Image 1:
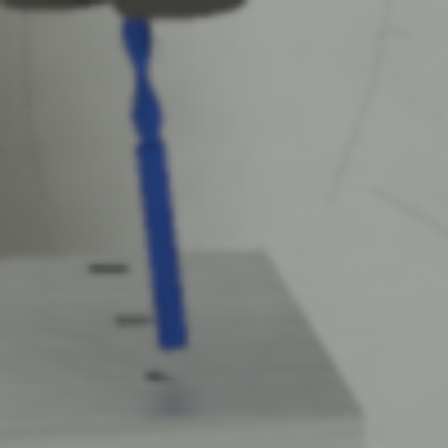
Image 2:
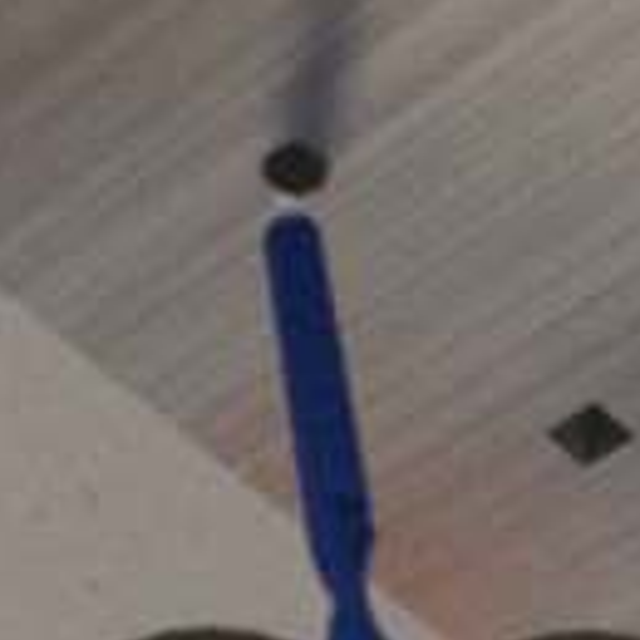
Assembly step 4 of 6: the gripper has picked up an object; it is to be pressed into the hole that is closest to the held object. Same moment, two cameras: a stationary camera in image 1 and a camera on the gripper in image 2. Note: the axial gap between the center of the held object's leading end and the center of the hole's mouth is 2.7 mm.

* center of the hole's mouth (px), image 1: (160, 375)
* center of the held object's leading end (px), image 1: (174, 348)
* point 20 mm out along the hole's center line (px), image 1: (161, 195)
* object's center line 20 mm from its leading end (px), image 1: (152, 167)
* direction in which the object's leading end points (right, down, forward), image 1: [0.15, 0.94, 0.31]
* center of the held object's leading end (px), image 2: (291, 233)
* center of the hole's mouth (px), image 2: (295, 174)
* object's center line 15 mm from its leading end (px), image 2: (320, 407)
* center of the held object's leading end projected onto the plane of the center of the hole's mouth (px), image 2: (292, 205)
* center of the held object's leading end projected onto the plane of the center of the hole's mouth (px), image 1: (173, 372)
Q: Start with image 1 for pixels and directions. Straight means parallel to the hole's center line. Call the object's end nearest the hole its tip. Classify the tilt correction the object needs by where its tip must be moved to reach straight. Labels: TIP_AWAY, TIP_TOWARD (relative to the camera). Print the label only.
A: TIP_AWAY
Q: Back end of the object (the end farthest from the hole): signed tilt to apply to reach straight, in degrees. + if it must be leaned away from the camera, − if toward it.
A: -4°
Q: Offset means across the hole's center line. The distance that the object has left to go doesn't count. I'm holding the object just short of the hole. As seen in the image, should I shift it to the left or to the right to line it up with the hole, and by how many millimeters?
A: To the left, 1 mm
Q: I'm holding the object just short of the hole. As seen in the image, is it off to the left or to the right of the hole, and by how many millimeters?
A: To the right, 1 mm
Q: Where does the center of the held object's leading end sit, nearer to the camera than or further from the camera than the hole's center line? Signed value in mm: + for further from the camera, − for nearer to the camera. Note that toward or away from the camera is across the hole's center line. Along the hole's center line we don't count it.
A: 2
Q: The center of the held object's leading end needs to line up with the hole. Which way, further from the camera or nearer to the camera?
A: nearer
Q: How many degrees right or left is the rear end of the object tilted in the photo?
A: 7° left.
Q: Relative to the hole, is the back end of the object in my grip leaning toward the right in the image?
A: No
